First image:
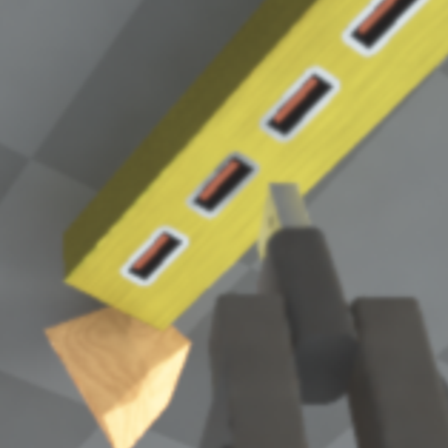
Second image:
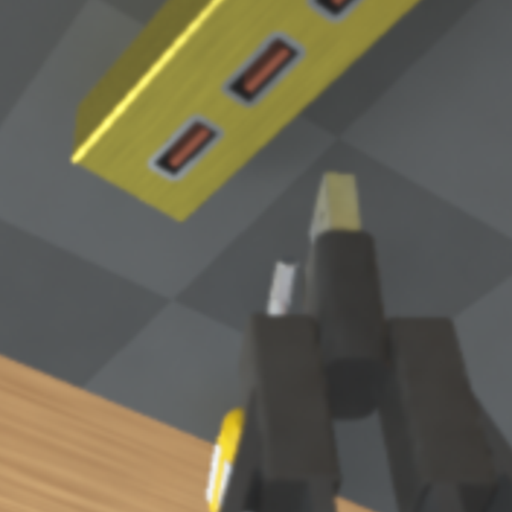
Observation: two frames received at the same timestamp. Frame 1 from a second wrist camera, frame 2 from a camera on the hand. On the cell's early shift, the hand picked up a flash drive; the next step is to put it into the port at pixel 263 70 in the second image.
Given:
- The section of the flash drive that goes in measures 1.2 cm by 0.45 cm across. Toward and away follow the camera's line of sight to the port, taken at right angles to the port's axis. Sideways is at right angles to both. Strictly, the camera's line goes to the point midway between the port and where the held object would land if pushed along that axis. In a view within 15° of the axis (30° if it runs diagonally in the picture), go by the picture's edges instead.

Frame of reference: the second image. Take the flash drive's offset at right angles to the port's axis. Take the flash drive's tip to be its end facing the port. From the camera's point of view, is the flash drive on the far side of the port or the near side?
The far side
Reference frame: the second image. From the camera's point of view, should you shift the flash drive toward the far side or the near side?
The near side
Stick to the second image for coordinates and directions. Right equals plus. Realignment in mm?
-8.8 mm
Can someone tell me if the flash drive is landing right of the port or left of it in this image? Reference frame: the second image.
It's landing right of it.
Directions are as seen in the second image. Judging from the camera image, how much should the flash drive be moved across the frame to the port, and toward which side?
8.8 mm toward the left
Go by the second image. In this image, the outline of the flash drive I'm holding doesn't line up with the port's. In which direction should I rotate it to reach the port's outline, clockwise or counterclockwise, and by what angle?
Clockwise, 34°.
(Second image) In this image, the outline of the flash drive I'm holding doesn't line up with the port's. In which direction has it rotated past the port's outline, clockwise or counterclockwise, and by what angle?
Counterclockwise, 34°.
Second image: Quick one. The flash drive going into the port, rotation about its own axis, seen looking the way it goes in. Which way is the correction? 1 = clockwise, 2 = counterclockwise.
1
